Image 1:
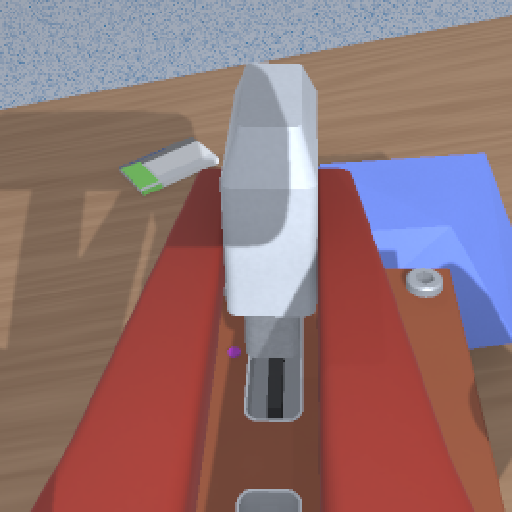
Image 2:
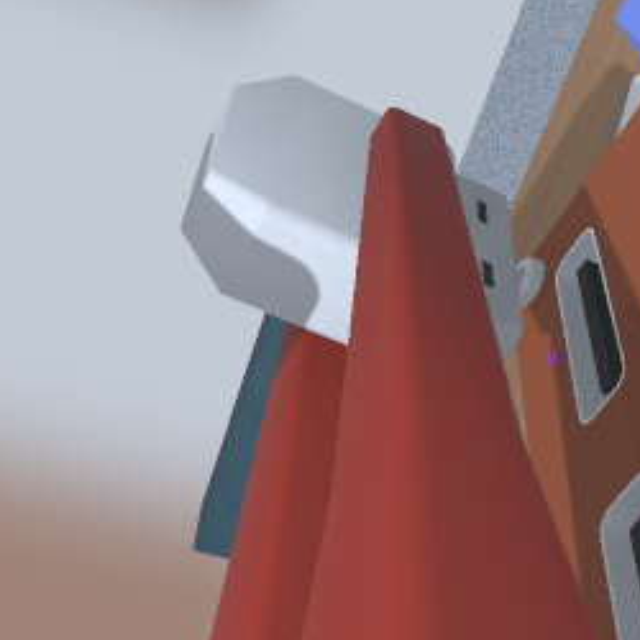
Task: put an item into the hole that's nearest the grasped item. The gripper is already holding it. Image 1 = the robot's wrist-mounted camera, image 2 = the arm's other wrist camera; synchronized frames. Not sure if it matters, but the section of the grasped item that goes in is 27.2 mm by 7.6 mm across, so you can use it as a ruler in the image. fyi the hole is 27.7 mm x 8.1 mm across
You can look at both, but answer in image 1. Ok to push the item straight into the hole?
Yes. It's lined up and straight, so slide it straight in.
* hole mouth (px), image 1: [276, 353]
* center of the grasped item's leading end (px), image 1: [275, 297]
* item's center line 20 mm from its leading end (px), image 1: [273, 190]
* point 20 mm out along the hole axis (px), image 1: [274, 255]
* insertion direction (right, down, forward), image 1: [0.01, 0.86, 0.51]
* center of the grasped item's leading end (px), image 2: [499, 280]
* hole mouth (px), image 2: [587, 318]
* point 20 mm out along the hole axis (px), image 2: [434, 252]
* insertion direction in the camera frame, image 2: [0.89, 0.40, 0.21]
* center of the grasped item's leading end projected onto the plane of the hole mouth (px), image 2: [587, 318]
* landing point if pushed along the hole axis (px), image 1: [276, 353]
